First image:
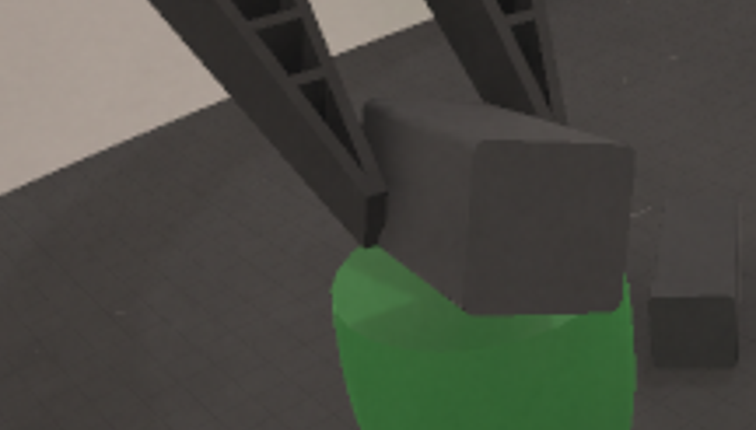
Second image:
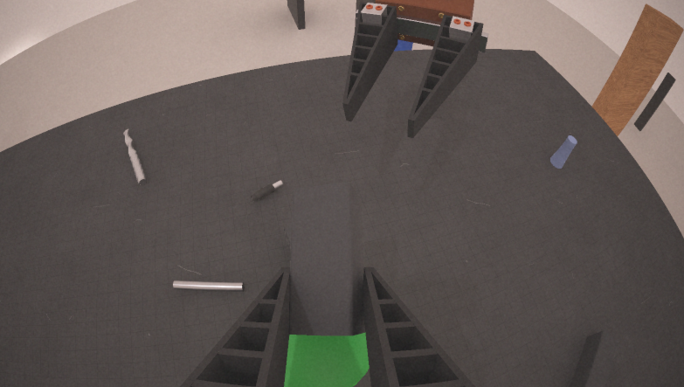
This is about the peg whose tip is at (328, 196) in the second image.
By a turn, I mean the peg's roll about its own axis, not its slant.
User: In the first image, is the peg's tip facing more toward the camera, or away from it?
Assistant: toward
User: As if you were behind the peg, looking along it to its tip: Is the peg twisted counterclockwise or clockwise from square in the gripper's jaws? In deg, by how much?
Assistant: 18.0 deg counterclockwise
